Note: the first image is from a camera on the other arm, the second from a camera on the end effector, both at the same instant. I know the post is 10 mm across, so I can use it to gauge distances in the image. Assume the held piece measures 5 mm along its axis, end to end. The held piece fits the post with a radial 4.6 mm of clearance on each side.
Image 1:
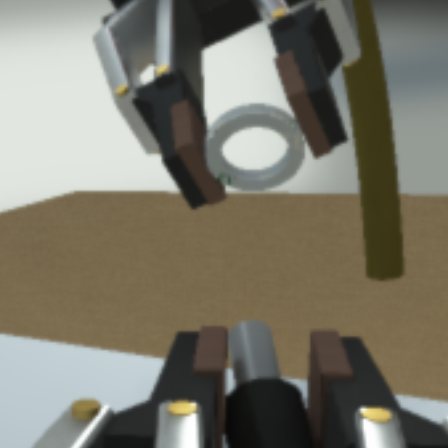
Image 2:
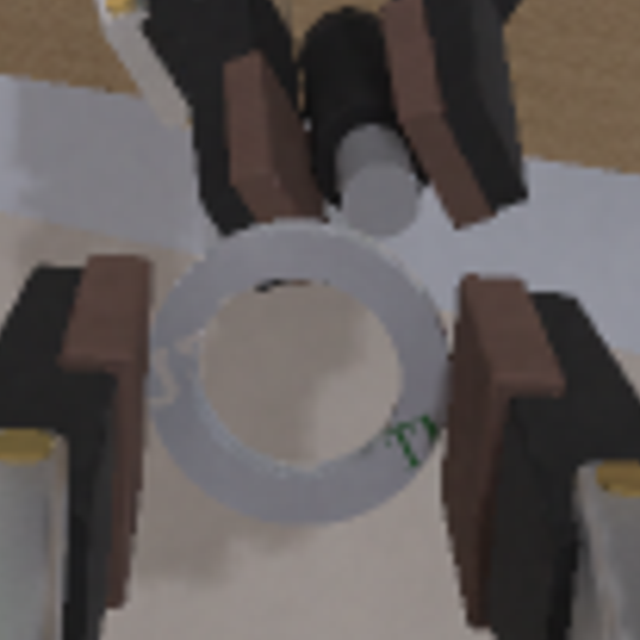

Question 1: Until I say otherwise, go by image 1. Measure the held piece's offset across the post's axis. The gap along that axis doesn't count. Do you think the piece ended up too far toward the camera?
Yes
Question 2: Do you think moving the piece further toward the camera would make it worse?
Yes
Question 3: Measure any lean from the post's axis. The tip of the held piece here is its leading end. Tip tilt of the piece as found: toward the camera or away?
As found, the tip is tilted 6° away from the camera.
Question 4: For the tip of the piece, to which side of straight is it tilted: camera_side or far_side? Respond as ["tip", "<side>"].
["tip", "far_side"]
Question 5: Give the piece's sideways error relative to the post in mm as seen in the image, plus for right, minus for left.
+11 mm
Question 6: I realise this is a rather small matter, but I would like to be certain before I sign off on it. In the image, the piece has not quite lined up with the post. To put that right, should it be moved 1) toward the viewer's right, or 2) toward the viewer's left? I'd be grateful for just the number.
2
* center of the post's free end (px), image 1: [249, 336]
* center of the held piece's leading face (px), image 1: [255, 154]
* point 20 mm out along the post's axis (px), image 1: [239, 277]
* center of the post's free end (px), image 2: [381, 201]
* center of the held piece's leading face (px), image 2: [300, 365]
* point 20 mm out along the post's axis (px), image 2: [392, 250]
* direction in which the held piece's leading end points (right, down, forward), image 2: [0.14, -0.18, 0.97]
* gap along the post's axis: 64 mm
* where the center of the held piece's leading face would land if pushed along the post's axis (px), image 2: [289, 179]
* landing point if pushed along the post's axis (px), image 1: [294, 310]
